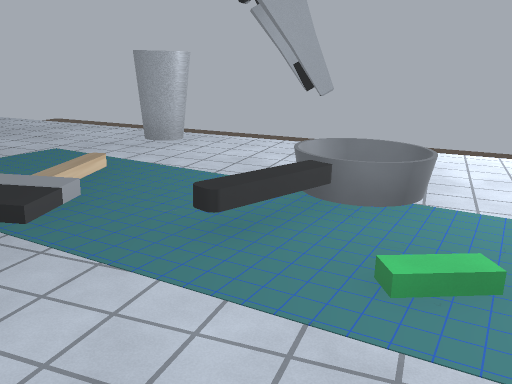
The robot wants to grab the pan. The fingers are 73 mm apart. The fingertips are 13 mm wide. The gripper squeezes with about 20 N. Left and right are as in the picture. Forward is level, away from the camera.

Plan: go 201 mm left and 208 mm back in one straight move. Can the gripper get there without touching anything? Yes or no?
Yes
